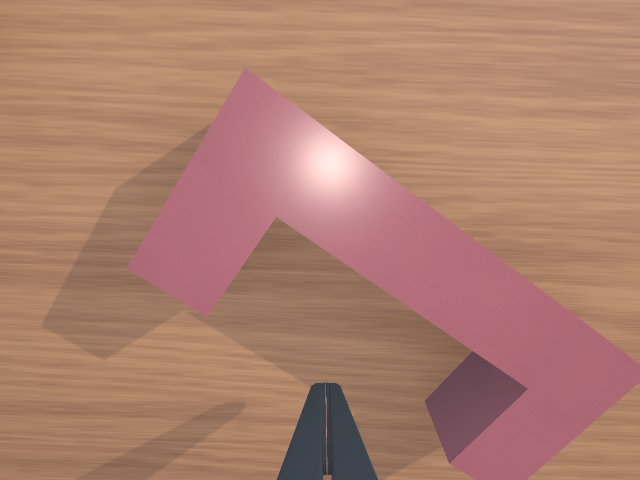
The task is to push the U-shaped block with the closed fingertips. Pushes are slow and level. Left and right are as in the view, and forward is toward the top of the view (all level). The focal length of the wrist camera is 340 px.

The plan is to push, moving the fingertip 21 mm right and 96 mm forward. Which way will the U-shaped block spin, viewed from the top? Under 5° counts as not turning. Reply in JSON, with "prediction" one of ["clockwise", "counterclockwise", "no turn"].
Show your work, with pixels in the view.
The push goes from (325, 386) to (401, 97).
In the view, it goes mostly up.
The center of mass is at (405, 283). Projected to the push's height, it's at (409, 290).
The push's line passes left of the center of mass.
Pushing up, left of the center of mass, turns it clockwise.
Answer: {"prediction": "clockwise"}

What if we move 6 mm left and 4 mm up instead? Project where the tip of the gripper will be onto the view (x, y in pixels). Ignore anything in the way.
(308, 394)

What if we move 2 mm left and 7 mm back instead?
(320, 402)
